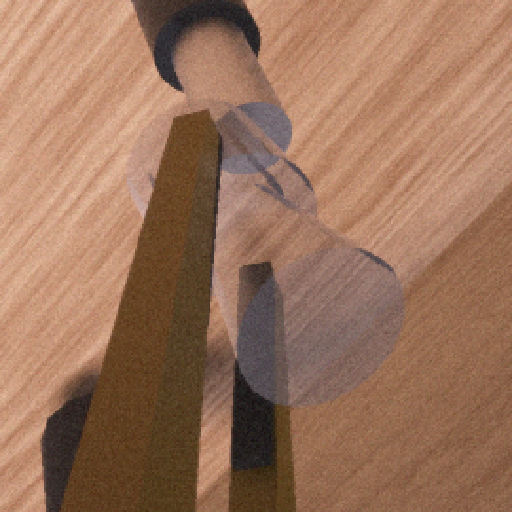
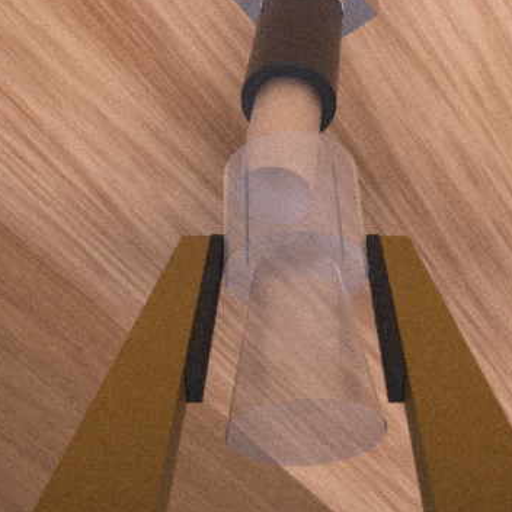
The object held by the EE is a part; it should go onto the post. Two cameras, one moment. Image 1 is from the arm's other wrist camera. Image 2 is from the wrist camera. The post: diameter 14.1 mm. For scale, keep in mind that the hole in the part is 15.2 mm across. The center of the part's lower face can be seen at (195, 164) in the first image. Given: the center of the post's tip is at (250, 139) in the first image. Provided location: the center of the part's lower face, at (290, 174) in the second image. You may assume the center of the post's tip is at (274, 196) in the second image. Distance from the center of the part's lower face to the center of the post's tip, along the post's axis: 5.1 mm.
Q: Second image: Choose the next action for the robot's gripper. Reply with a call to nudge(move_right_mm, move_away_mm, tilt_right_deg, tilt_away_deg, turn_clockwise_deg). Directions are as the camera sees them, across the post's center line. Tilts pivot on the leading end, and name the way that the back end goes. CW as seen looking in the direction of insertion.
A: nudge(-2.2, 9.9, -8, -8, 0)
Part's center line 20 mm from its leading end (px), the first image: (242, 225)
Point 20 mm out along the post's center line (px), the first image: (286, 216)
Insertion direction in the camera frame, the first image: [-0.22, -0.52, 0.82]
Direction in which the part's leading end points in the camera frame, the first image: [-0.32, -0.36, 0.88]
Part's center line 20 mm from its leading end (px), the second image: (296, 272)
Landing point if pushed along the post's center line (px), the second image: (292, 155)
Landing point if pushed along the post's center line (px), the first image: (188, 146)
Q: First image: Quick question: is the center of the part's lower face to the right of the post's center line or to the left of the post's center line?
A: Left
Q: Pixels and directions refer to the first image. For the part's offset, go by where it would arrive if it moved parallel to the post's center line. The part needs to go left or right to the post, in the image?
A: Right
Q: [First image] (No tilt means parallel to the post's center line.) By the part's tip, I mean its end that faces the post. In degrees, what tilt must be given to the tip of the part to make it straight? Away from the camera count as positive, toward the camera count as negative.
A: -7°
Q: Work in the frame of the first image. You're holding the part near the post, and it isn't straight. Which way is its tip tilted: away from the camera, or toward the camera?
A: away
